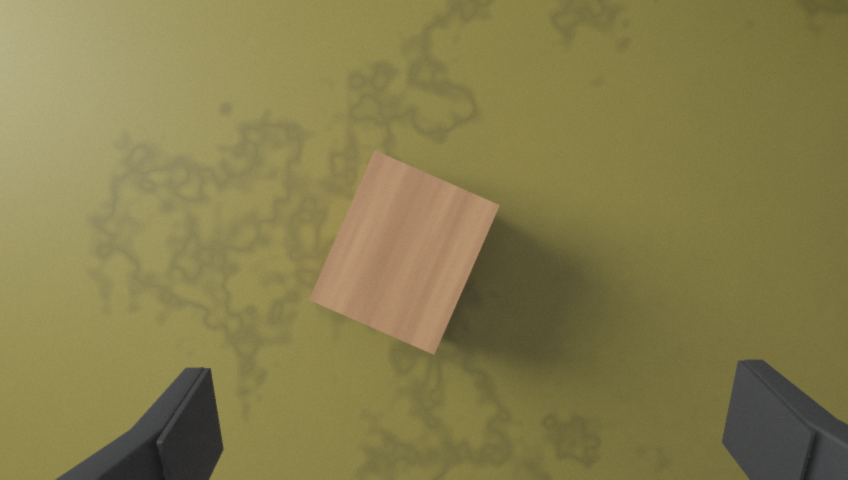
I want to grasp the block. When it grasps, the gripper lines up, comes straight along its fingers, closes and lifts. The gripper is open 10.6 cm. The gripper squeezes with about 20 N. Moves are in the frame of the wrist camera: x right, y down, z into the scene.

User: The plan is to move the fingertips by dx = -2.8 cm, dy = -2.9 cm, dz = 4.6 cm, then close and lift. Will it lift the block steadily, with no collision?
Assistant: Yes.

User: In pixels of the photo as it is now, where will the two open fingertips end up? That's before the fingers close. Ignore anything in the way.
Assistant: (180, 260) and (546, 255)

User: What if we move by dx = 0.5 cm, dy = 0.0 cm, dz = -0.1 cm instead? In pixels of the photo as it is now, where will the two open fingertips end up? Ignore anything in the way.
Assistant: (240, 411) and (756, 403)
